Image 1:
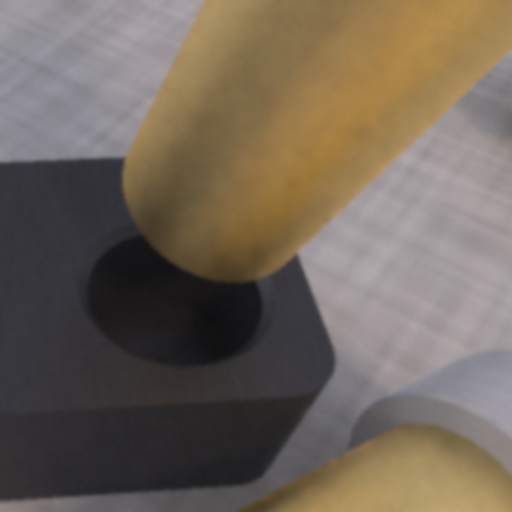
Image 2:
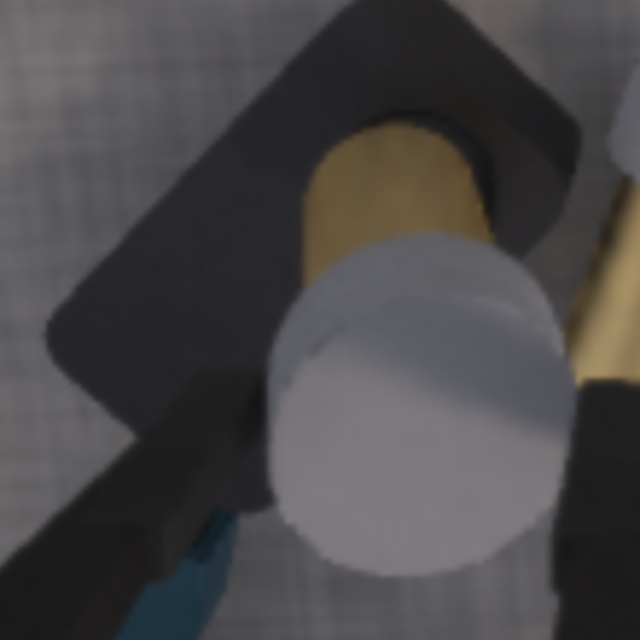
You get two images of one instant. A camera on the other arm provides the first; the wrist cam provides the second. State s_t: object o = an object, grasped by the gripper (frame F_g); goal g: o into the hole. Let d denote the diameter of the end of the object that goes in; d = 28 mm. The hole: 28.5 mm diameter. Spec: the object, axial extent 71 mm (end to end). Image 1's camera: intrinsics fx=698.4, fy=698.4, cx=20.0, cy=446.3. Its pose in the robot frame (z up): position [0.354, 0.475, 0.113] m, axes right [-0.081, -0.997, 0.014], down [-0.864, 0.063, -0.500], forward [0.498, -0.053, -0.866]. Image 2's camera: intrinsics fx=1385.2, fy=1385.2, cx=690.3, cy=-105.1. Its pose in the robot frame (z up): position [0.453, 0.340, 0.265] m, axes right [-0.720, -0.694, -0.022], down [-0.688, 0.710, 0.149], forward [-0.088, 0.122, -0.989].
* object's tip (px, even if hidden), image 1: (209, 202)
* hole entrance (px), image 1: (176, 287)
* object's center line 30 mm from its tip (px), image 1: (337, 31)
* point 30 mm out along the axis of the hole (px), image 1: (226, 118)
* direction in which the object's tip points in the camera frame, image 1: [-0.20, 0.28, 0.94]
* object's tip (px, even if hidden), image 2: (390, 199)
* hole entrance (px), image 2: (413, 194)
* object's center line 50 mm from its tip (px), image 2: (415, 349)
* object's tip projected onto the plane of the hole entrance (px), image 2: (409, 171)
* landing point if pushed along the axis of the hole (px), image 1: (188, 270)
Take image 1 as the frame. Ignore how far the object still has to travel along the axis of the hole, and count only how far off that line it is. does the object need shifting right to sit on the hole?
no
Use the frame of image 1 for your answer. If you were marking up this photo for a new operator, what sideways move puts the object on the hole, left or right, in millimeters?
Left, 1.1 mm
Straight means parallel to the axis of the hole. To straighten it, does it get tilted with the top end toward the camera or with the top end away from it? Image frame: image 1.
Top away
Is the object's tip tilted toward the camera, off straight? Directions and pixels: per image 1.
No.
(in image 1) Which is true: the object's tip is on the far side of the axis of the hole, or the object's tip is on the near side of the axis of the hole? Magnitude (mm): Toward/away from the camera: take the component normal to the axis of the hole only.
far side, 4.3 mm
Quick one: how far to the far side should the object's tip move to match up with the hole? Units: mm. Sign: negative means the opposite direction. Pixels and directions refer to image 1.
-4.3
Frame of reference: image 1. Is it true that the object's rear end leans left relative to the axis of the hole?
no
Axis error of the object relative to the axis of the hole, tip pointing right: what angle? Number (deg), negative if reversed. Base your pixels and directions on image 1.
-14
